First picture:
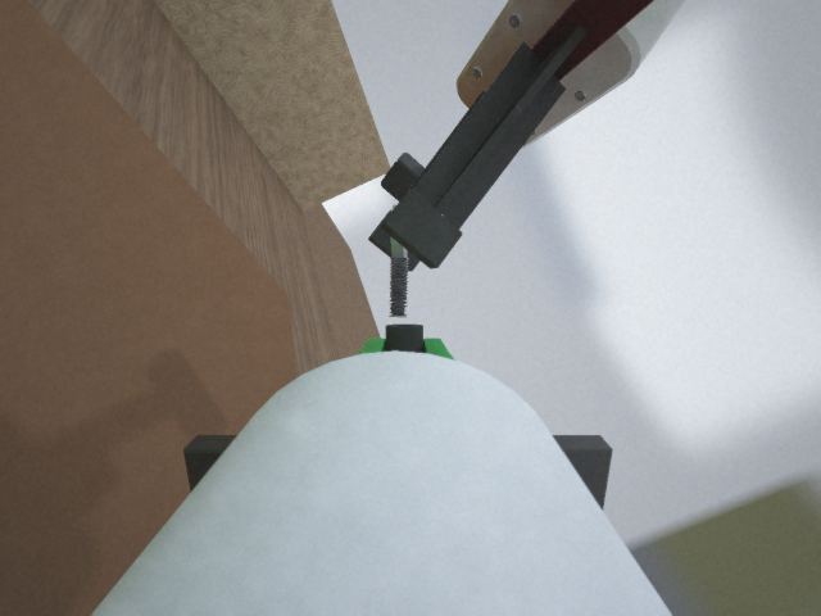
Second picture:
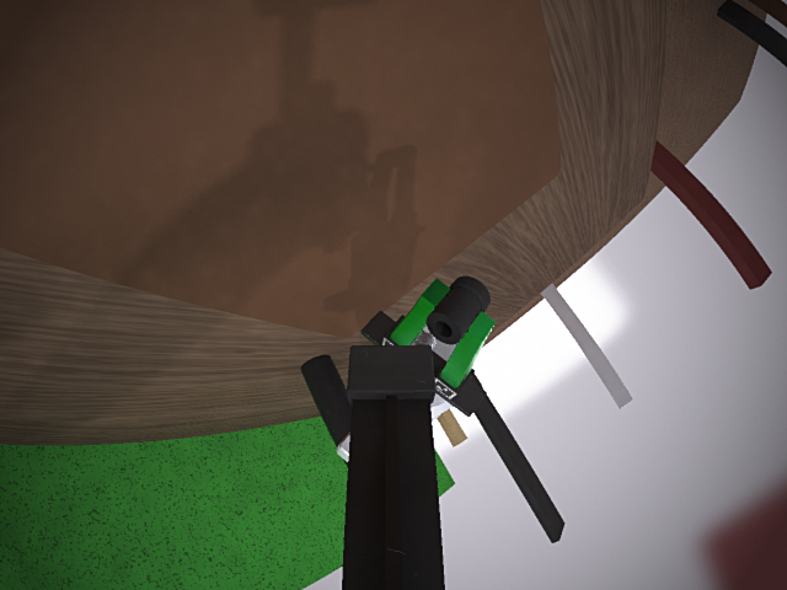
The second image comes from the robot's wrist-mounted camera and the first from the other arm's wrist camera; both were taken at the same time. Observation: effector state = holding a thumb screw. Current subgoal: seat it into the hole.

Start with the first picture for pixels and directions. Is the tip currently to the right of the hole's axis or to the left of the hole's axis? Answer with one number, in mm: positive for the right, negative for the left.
-3
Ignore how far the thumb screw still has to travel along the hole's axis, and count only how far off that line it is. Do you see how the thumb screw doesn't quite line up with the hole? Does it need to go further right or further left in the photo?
It needs to go further right.
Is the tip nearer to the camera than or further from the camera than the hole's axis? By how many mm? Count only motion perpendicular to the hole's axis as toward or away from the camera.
Nearer, 6 mm
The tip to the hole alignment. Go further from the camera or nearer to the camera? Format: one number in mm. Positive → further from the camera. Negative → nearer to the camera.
6
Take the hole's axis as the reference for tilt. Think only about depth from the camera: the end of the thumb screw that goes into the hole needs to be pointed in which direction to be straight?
Away from the camera
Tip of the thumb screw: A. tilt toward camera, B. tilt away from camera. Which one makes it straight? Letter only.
B
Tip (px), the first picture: (397, 317)
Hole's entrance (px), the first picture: (404, 325)
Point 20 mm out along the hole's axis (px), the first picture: (404, 279)
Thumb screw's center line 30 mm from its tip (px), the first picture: (399, 245)
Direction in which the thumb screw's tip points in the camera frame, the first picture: [-0.02, 1.00, -0.05]
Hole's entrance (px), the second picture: (443, 329)
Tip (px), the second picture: (428, 339)
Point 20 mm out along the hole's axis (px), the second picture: (416, 362)
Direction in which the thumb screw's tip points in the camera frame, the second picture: [0.55, -0.51, 0.66]
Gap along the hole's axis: 4 mm
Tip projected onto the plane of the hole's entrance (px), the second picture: (433, 332)
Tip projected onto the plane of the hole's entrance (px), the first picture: (398, 327)
